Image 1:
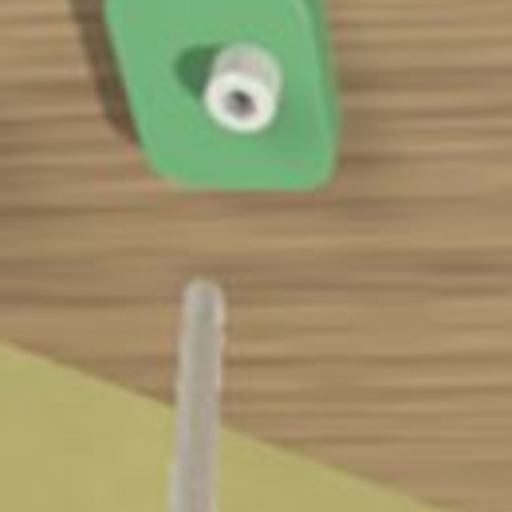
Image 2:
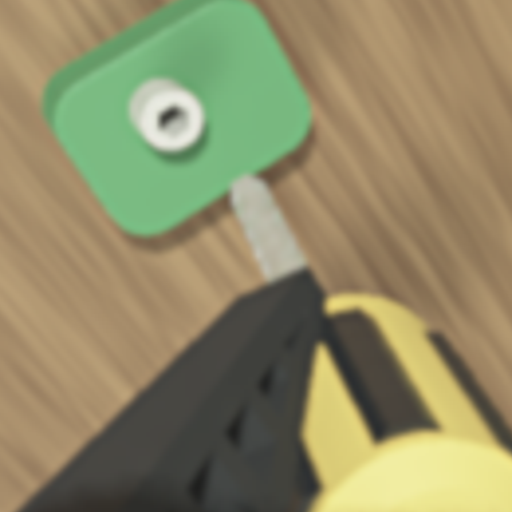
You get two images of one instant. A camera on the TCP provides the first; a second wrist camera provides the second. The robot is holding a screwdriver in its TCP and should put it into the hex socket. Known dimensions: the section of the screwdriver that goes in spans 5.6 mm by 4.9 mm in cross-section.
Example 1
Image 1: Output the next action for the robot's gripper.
Swing the screwdriver's rear end 7° to the left and 12° away from the viewer, pivoting on its tip. Shift the screwdriver 2.3 mm to the left and 2.0 mm away from the viewer. Then guide it straight in.
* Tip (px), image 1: x=204, y=293
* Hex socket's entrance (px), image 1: x=239, y=104
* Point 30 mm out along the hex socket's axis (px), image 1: x=203, y=234
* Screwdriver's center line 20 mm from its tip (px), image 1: x=199, y=380
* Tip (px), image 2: x=247, y=191
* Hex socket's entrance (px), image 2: x=173, y=120
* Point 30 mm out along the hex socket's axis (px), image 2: x=232, y=175
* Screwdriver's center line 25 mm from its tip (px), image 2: x=269, y=236
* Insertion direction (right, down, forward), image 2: [-0.55, -0.36, 0.75]
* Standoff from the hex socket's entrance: 43.1 mm
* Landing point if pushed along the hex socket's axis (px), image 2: x=161, y=110
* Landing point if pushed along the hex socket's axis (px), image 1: x=255, y=100
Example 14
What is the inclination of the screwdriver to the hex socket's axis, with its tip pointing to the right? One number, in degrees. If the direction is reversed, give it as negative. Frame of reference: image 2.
12
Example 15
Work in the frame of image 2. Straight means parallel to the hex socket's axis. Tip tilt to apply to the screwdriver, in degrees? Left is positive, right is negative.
+12°
